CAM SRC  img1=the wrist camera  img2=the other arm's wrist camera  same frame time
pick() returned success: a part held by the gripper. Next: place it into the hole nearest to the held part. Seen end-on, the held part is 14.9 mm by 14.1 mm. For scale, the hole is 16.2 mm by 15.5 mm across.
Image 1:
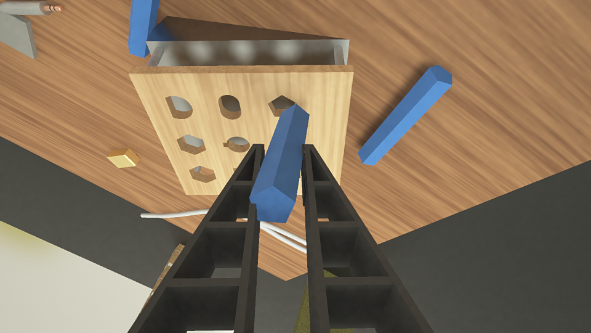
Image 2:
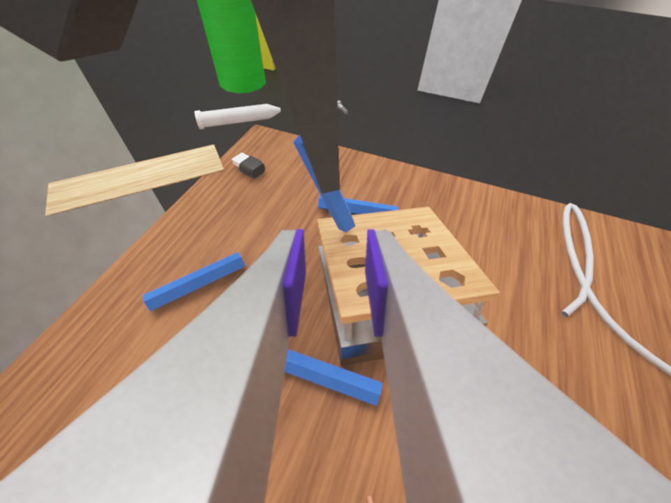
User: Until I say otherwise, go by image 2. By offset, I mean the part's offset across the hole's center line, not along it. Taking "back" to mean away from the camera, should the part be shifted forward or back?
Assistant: forward

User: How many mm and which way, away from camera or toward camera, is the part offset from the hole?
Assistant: 6.8 mm away from the camera.

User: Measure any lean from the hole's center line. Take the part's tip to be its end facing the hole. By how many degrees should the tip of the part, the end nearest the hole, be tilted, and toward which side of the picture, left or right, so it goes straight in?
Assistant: 20° to the left

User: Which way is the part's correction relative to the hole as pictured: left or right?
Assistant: Right

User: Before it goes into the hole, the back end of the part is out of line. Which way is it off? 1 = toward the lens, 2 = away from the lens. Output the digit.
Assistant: 1
